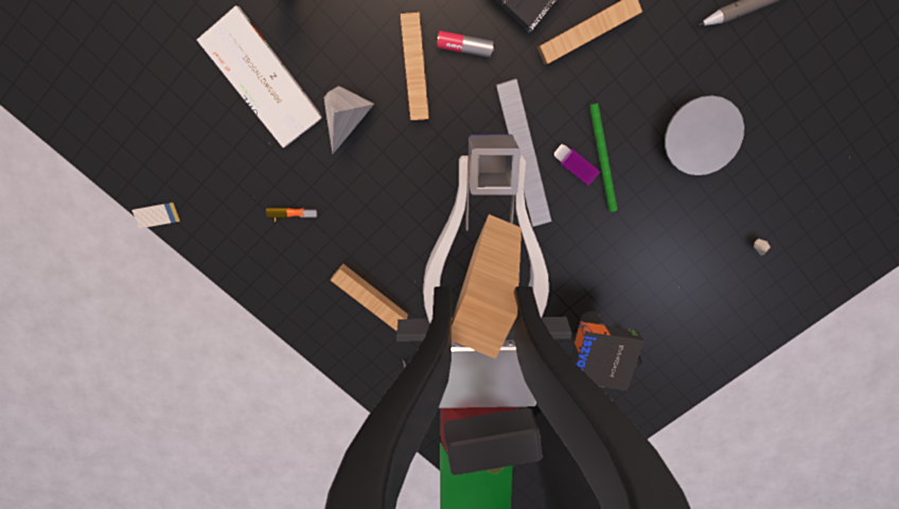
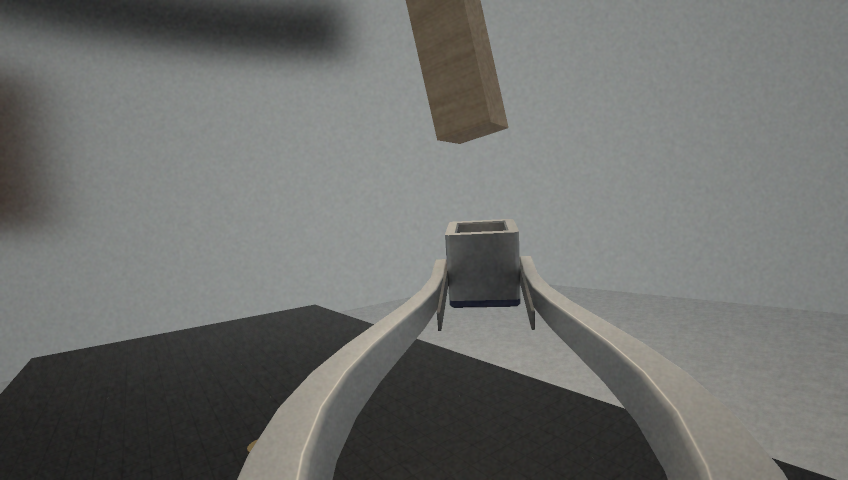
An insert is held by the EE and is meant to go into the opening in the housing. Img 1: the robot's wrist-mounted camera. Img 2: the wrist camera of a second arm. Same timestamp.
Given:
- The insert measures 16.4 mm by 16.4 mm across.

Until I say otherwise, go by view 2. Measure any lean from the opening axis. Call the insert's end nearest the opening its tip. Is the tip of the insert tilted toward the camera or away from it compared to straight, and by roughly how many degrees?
Toward the camera, 9.5°

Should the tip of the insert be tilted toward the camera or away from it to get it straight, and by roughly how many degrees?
Away from the camera, 9.5°

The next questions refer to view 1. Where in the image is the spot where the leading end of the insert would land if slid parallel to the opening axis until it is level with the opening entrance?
(491, 209)

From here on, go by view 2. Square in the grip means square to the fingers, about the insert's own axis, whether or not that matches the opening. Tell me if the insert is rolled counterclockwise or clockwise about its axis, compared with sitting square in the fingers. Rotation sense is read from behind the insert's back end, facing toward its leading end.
Clockwise

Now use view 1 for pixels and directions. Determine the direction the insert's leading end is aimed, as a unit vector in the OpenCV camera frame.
[0.15, -0.33, 0.93]

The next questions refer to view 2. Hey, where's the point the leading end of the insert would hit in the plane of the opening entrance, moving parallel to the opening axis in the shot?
(478, 239)

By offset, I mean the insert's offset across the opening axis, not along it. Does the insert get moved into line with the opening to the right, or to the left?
right

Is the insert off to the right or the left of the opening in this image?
The left

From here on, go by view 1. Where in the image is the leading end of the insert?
(498, 236)

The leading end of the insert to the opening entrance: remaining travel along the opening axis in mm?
31.9 mm

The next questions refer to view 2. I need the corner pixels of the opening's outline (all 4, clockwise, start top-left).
(458, 223), (503, 220), (506, 230), (456, 232)

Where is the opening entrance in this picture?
(481, 226)

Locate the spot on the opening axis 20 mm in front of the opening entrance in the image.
(478, 170)

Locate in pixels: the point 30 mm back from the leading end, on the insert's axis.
(451, 32)

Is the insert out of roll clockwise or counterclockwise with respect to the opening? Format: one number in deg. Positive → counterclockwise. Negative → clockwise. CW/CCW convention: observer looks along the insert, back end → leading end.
-20.1

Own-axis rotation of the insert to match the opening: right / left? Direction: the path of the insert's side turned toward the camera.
Right

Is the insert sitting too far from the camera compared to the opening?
No

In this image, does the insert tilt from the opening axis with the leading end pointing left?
No

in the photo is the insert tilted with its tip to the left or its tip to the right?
right

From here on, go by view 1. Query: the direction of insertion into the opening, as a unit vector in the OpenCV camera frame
[-0.02, -0.49, 0.87]

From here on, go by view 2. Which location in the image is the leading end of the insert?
(473, 134)

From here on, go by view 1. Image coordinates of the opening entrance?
(495, 172)

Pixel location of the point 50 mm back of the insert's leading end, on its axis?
(490, 276)

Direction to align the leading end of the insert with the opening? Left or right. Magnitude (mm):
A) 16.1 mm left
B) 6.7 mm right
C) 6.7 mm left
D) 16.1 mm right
B
